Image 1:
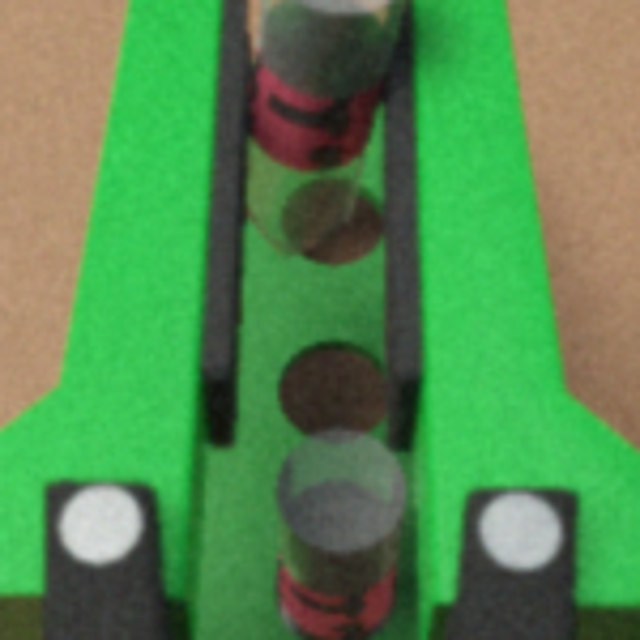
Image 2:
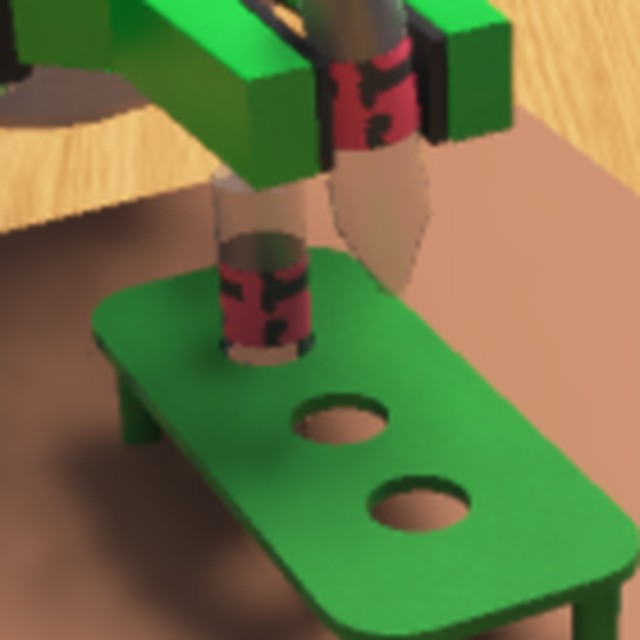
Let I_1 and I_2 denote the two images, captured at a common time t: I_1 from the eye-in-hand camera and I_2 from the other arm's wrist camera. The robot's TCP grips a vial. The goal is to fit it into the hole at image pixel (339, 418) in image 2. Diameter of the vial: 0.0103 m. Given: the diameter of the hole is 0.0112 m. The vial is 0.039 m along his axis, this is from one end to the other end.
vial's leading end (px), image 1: (286, 246)
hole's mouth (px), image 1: (334, 390)
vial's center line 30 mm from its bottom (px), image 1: (324, 40)
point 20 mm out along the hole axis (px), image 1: (338, 285)
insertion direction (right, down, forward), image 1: [0.00, 0.60, 0.80]
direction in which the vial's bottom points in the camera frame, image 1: [-0.10, 0.59, 0.80]
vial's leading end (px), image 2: (393, 291)
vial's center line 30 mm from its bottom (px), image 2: (355, 35)
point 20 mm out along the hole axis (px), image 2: (331, 258)
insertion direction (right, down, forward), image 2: [0.06, 0.84, 0.54]
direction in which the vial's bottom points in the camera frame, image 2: [0.16, 0.81, 0.56]
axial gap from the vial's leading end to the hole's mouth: 17.4 mm
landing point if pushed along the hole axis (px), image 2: (398, 430)
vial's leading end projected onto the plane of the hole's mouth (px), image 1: (287, 339)
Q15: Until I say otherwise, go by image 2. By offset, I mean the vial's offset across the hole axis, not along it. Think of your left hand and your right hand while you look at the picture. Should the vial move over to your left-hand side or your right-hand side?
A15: It should move over to the left-hand side.
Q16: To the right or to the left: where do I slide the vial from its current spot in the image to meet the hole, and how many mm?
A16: To the left, 6.5 mm
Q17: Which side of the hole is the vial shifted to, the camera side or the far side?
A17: The camera side, 3.2 mm.
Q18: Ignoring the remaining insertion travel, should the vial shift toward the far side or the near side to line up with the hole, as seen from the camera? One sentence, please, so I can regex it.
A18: It should shift toward the far side.
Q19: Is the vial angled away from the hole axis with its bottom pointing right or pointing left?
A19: right
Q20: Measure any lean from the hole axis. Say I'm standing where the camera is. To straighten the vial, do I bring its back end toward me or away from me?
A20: Away
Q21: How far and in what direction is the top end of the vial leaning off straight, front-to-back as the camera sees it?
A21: 1.9° toward the camera
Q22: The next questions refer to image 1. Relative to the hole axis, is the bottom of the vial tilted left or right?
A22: left
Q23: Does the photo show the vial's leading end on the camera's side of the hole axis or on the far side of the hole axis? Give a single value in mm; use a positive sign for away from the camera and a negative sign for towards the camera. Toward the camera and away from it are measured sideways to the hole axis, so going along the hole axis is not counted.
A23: 5.5
